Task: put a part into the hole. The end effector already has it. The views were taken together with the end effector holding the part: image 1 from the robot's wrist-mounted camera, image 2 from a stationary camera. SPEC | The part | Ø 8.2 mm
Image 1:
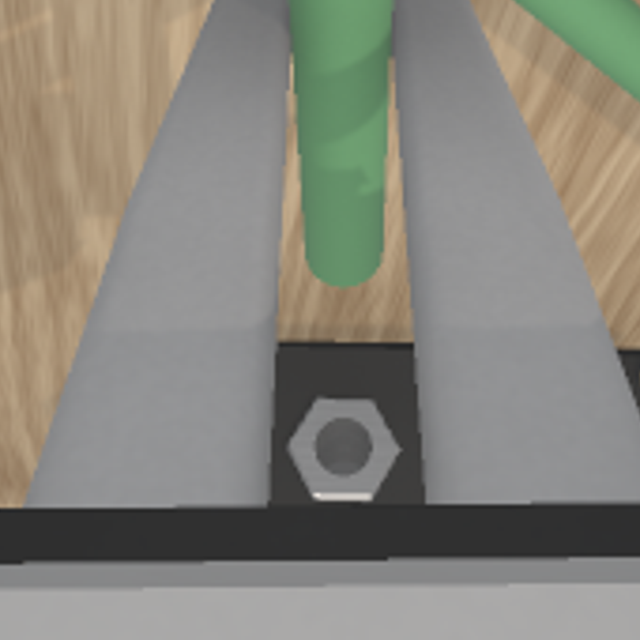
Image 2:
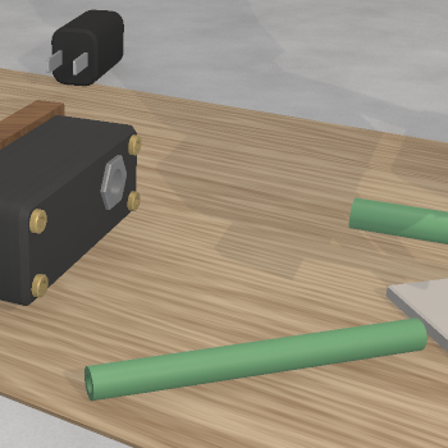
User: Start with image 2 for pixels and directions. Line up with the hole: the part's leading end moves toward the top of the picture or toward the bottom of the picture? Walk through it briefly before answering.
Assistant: Leading end at (352, 212), hole at (116, 182)
Gap along the axis ≈ 67.8 mm
Pushed straight in, it lands at (115, 174)
Its miss has a component of 7.8 px toward the top of the picture
Scale that way ≈ 3.42 px/mm
Offset = 7.8 / 3.42 = 2.3 mm
Answer: Down

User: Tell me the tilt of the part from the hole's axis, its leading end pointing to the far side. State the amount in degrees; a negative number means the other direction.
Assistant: 0

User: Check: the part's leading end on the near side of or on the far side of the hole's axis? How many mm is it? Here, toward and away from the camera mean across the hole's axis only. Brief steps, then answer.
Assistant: Image 2: leading end at (352, 212), hole at (116, 182)
Image 1: leading end at (343, 250), hole at (343, 446)
Let g be the gap along the axis, d the offset away from image 2's camera, and s the offset downward in image 2
s ≈ -2.3 mm
In image 2 it looks 62.4 mm out along the axis: 0.93 g + 0.37 d = 62.4
In image 1 it looks 0.4 mm across the axis (right is positive): -0.9 d + 0.43 s = 0.4
Solving: g = 67.7 mm, d = -1.5 mm
Answer: 1.5 mm to the near side

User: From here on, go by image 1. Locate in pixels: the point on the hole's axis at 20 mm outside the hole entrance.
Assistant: (342, 395)

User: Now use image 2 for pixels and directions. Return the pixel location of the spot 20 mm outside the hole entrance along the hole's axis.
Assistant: (180, 193)

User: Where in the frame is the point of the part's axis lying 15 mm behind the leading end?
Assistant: (412, 222)

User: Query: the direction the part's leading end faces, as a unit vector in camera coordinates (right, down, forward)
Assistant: [-0.88, -0.18, 0.43]

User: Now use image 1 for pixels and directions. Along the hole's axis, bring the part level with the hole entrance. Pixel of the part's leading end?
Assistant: (346, 465)
